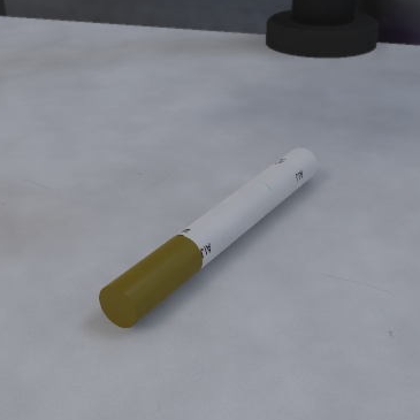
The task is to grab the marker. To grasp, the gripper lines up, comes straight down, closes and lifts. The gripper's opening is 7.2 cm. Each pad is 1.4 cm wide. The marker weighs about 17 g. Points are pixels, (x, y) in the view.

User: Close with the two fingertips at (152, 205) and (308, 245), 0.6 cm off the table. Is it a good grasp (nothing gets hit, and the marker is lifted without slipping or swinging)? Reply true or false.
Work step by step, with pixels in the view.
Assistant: Way in: clear.
The fingers overlap it by 1.0 cm from their tips.
Width at the pads: 1.5 cm
Once gripped, the pads press on it about 5° from head-on.
Weight: about 17 g
Center of mass: (226, 222), 0.3 cm horizontally from the middle of where it's gripped
The pads can hold that.
Answer: true
